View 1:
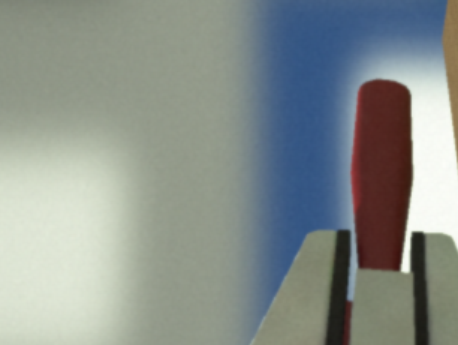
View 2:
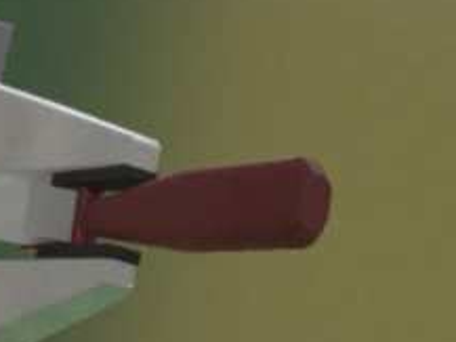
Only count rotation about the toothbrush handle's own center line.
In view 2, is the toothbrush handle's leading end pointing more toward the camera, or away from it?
Toward
